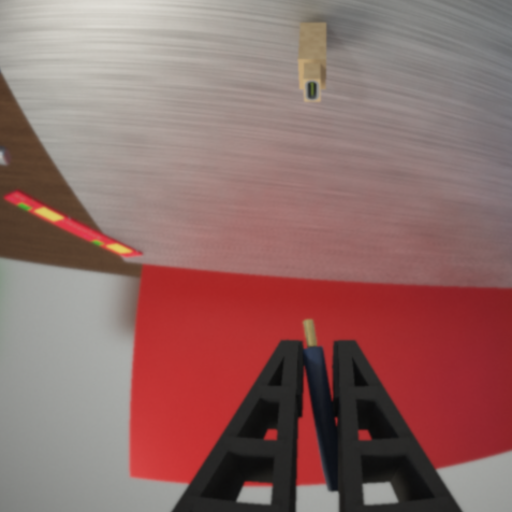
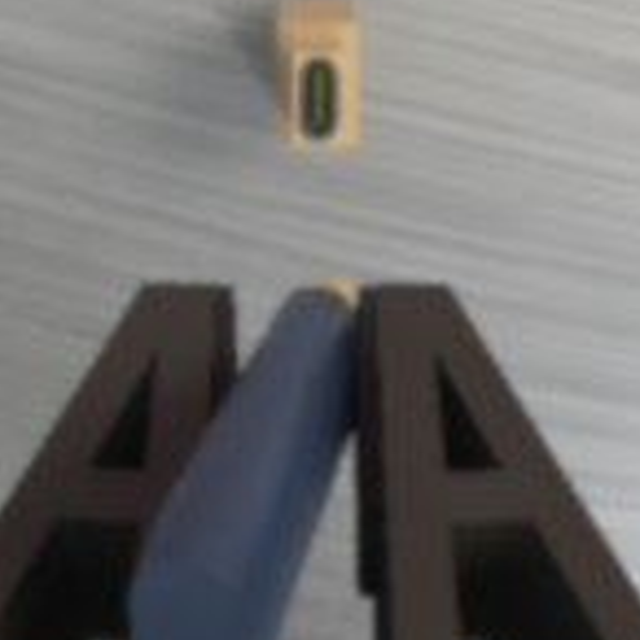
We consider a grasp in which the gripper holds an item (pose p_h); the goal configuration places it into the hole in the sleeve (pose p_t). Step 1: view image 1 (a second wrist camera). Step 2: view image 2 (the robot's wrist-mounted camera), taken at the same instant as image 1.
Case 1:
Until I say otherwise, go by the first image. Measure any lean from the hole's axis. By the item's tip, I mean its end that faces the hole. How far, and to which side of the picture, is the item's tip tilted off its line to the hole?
10° to the left
